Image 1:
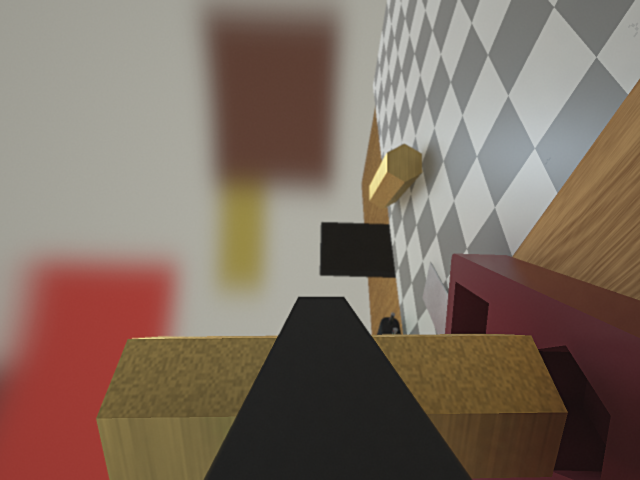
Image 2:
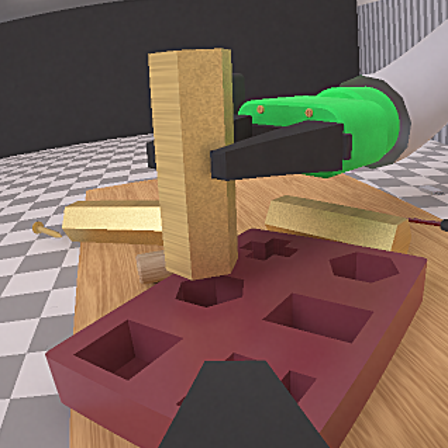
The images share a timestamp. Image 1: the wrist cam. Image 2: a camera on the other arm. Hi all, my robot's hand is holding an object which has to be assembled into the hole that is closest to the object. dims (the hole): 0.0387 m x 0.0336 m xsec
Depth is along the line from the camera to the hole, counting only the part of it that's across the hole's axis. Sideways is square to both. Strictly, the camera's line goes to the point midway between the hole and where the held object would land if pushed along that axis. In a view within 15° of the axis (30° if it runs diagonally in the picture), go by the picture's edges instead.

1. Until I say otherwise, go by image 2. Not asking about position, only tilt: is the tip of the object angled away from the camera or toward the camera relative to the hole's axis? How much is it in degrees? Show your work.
If it were straight, the object would be seen about 67° from end-on
It's seen about 66° from end-on
Its tail end leans 67 - 66 = 1° toward the camera, so its tip points away from the camera
So: away, 1°
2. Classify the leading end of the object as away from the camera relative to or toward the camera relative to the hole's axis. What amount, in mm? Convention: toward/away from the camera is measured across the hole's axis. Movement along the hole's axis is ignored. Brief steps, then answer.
Image 2: tip at [202, 264], hole at [210, 289]
Image 1: tip at [519, 395], hole at [556, 409]
Let g be the gap along the axis, d the offset away from image 2's camera, and s the offset to the right in image 2
s ≈ -2.7 mm
In image 2 it looks 13.2 mm out along the axis: 0.9 g + 0.45 d = 13.2
In image 1 it looks 8.1 mm out along the axis: 0.84 g - 0.54 d - 0.06 s = 8.1
Solving: g = 12.4 mm, d = 4.6 mm
So: away, 4.6 mm
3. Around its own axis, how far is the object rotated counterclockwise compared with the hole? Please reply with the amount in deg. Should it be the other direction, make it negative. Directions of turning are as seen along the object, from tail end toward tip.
-8
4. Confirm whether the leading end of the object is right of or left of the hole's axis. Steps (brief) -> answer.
Tip at [202, 264], hole at [210, 289]
Gap along the axis ≈ 12.4 mm
Pushed straight in, it lands at [204, 285]
Its miss has a component of 5.3 px left
Scale that way ≈ 1.94 px/mm
Offset = 5.3 / 1.94 = 2.7 mm
So: left
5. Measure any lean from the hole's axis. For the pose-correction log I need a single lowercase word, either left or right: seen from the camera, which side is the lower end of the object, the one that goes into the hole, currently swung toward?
left
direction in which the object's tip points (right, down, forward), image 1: [1.00, 0.00, 0.02]
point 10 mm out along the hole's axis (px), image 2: [208, 271]
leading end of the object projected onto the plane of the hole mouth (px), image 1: [563, 396]
